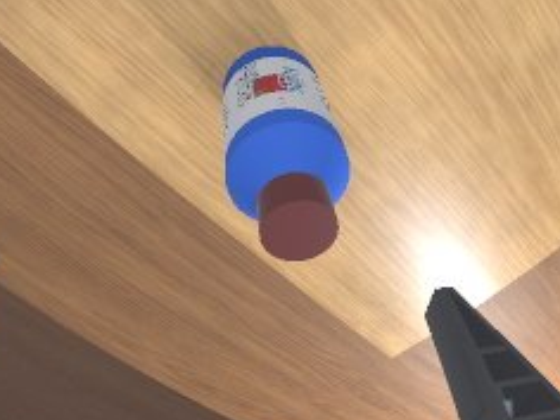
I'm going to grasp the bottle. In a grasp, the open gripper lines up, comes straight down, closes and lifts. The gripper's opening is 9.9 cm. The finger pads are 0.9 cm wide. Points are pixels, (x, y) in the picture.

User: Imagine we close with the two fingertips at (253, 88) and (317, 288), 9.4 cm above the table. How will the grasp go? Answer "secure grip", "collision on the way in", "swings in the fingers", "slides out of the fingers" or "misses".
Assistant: secure grip
